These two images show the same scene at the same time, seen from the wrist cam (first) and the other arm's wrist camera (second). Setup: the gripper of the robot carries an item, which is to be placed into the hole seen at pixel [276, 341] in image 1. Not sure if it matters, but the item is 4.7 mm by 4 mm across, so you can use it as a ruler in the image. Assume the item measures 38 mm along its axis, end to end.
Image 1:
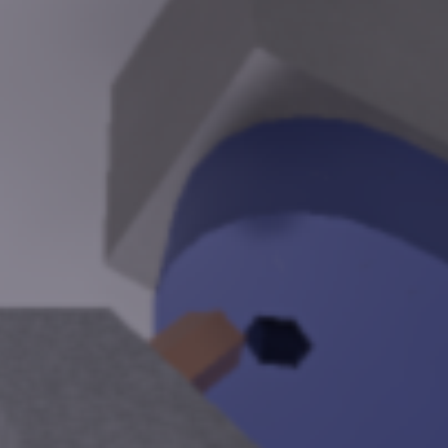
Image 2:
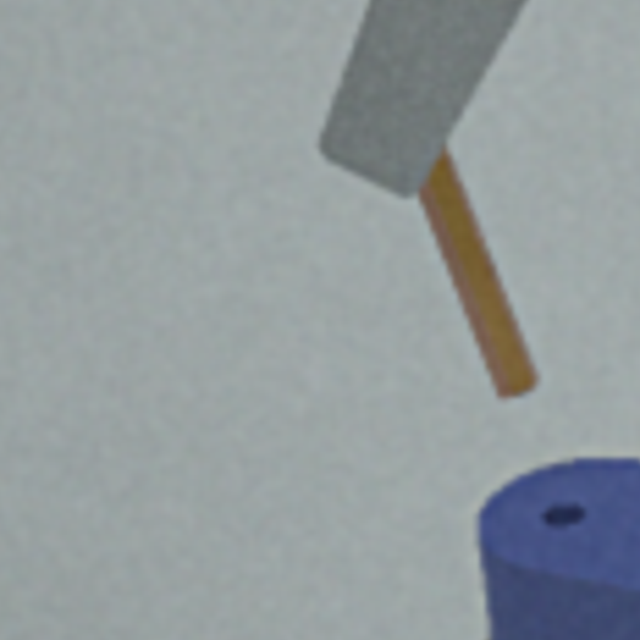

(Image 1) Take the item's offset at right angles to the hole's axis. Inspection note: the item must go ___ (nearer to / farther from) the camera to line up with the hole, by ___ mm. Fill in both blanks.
Farther from, 6 mm
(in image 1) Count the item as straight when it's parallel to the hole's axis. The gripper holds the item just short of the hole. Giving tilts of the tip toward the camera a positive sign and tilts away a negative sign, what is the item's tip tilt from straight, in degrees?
-10°
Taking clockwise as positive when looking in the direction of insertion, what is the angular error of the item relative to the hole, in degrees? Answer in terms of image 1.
-18°
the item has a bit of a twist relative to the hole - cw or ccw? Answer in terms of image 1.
ccw
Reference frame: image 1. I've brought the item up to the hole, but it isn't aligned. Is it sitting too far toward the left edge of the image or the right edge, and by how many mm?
The left edge, 4 mm
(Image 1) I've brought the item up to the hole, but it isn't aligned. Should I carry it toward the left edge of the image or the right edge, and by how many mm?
The right edge, 4 mm
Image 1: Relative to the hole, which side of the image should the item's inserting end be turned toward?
Left
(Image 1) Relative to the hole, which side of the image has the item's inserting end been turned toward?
Right
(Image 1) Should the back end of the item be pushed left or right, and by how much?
Right, 17°
